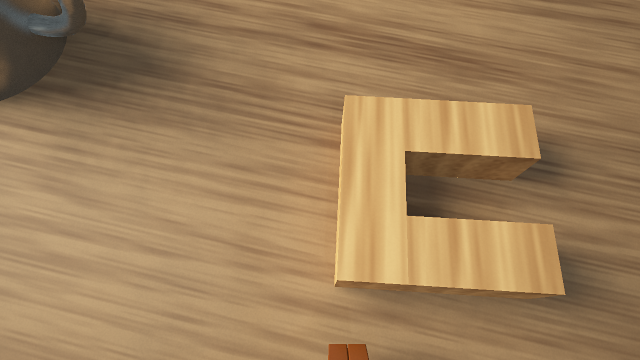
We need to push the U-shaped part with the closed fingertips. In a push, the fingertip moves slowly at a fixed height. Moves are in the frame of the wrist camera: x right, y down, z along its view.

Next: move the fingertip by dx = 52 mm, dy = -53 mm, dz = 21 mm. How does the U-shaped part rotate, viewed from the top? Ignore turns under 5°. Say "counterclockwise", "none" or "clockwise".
counterclockwise
